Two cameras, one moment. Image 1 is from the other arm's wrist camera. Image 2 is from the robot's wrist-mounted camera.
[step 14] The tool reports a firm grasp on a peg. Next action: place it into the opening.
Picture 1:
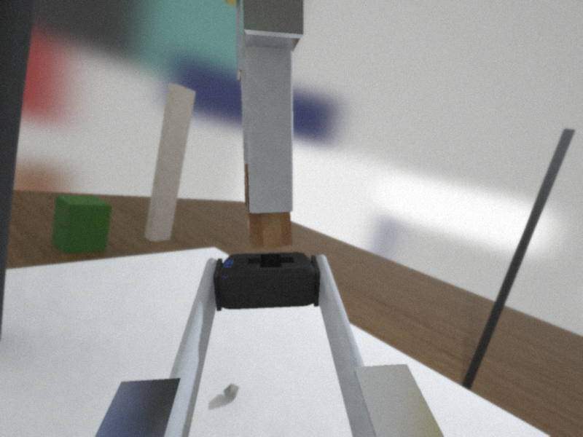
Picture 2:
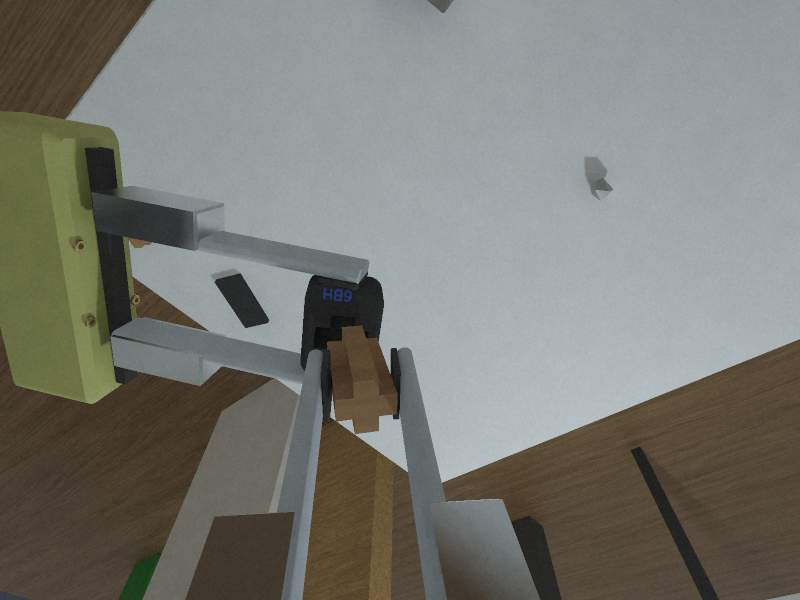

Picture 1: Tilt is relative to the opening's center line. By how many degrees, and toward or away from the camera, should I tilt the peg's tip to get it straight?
7 degrees, away from the camera.

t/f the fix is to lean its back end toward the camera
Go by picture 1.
true

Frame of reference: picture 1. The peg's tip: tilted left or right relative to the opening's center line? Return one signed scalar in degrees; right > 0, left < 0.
+3

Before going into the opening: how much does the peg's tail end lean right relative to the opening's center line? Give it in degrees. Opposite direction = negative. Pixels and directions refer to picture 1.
-3

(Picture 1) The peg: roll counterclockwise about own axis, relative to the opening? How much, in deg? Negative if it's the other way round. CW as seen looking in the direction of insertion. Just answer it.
+7

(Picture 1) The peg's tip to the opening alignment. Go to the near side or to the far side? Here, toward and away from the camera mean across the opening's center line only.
Near side

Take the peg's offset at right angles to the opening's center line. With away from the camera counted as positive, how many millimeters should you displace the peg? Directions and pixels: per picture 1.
-5 mm
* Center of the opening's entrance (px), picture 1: [270, 260]
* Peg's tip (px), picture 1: [270, 245]
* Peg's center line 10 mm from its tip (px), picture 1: [269, 224]
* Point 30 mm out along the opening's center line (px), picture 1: [269, 194]
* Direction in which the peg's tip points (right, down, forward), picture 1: [0.06, 1.00, 0.03]
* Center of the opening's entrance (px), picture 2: [340, 339]
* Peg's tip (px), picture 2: [352, 348]
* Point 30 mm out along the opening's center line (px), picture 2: [337, 383]
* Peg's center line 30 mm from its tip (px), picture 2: [363, 392]
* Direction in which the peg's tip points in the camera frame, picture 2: [-0.22, -0.37, 0.90]
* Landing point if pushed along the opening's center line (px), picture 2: [352, 341]
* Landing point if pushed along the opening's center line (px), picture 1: [270, 257]

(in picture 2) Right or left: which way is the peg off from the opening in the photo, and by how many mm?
Right, 5 mm
